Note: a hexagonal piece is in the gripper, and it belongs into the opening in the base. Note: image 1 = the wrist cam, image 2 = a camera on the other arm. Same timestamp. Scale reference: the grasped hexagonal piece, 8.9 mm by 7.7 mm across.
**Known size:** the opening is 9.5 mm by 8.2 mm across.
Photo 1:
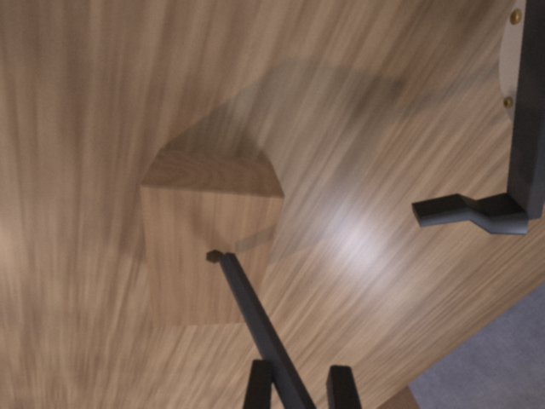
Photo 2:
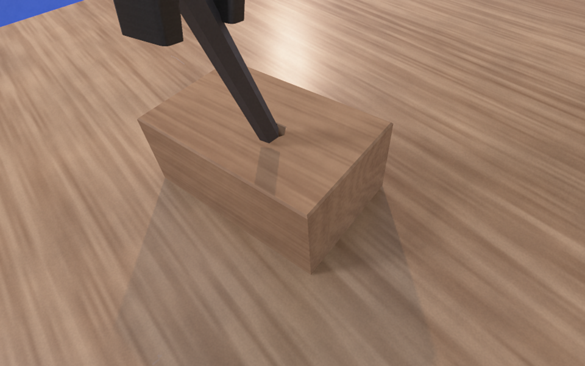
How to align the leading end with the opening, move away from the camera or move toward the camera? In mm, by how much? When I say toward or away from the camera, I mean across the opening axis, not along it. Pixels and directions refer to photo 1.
2 mm away
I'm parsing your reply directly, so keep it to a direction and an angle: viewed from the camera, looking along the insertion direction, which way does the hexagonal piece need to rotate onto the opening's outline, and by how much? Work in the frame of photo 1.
clockwise 7°
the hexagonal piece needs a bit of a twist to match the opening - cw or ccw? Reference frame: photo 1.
cw
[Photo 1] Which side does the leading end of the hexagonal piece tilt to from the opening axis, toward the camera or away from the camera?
Toward
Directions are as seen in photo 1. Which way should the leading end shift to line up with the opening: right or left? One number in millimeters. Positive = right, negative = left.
-6
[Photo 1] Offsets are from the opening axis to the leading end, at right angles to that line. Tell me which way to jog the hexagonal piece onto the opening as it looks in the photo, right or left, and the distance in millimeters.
Left, 6 millimeters
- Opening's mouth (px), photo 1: (214, 256)
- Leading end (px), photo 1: (227, 258)
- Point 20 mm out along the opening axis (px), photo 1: (213, 290)
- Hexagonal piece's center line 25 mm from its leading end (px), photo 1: (247, 300)
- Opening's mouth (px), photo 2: (275, 130)
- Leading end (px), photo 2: (269, 134)
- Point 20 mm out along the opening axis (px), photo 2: (269, 88)
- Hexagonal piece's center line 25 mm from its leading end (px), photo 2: (245, 92)
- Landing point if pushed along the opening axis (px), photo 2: (270, 140)
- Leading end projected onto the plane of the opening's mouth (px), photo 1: (226, 253)
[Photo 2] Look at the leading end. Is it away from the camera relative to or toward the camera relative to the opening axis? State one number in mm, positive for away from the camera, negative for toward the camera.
-6
